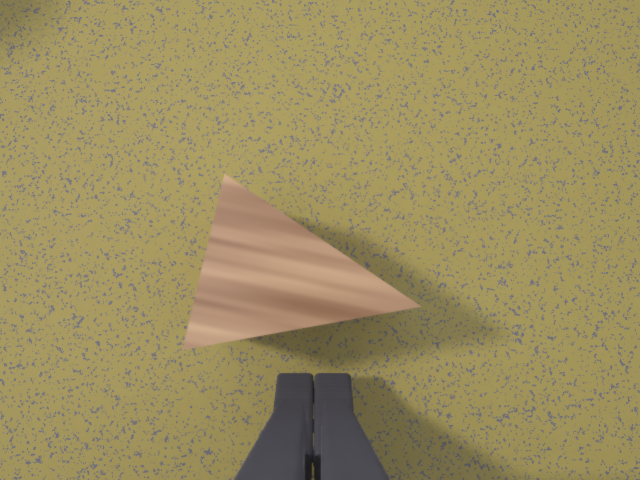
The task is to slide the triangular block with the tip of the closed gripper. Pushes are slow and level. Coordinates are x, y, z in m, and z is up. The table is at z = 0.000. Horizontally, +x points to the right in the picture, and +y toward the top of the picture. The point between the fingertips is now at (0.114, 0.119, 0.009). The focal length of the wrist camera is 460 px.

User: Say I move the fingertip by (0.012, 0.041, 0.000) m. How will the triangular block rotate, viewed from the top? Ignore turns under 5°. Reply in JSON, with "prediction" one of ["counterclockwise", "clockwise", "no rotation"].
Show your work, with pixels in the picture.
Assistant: The push goes from (314, 386) to (354, 246).
In the picture, it goes mostly up.
The center of mass is at (283, 277).
The push's line passes right of the center of mass.
Pushing up, right of the center of mass, turns it counterclockwise.
Answer: {"prediction": "counterclockwise"}
